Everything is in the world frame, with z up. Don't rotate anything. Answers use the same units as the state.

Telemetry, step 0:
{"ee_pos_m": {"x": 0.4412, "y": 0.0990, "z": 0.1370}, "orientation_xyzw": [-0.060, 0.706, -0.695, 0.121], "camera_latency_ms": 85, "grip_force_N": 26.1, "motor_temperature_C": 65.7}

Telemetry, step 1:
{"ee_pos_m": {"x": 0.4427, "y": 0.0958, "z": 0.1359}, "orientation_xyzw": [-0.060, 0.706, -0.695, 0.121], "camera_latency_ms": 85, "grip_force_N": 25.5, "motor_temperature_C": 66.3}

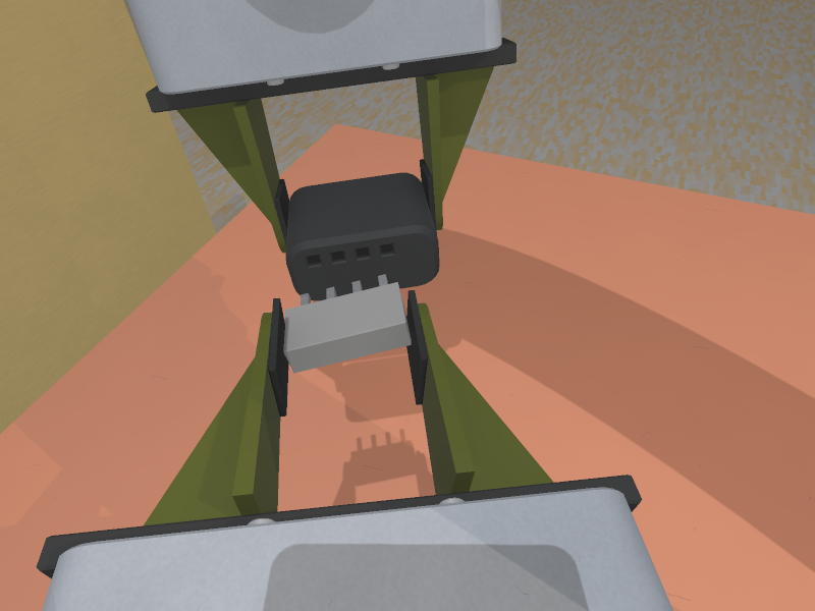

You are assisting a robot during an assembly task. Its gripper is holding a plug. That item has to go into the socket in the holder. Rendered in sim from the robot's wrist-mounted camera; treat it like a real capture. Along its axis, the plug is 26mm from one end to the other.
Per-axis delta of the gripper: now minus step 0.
{"x": 0.0015, "y": -0.0032, "z": -0.0011}
